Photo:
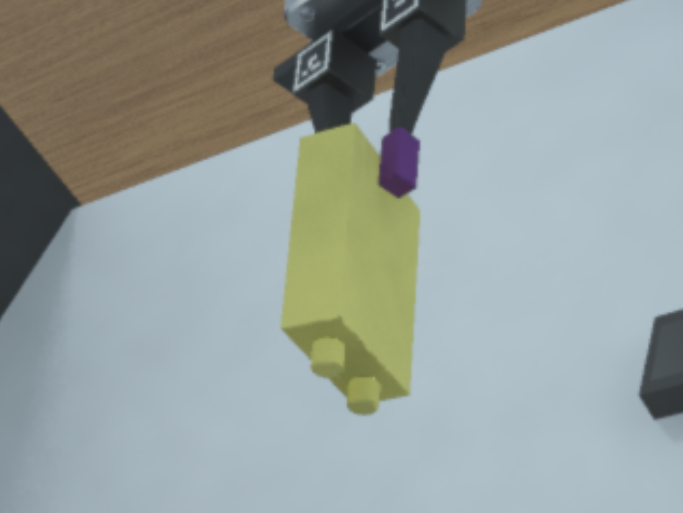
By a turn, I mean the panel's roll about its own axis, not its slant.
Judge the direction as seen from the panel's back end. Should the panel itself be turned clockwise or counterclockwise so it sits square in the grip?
clockwise
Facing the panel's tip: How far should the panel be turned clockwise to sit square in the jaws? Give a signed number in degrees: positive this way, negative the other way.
-20
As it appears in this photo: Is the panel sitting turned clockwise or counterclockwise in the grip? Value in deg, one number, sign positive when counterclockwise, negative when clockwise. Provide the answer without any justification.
-20
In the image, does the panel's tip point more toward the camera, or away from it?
toward
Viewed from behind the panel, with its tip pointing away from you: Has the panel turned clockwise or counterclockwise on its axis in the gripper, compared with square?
counterclockwise
